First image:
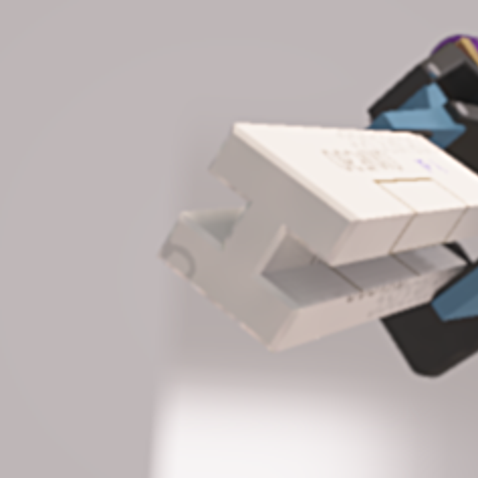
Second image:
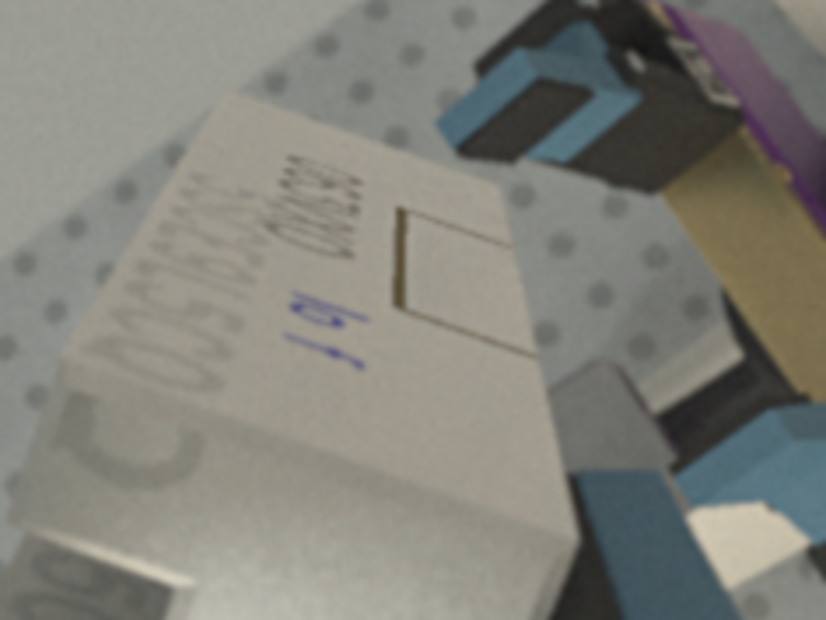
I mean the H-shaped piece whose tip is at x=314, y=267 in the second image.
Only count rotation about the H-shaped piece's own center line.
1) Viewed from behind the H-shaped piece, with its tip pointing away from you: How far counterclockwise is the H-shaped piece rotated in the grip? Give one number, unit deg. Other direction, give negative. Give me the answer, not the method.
-19
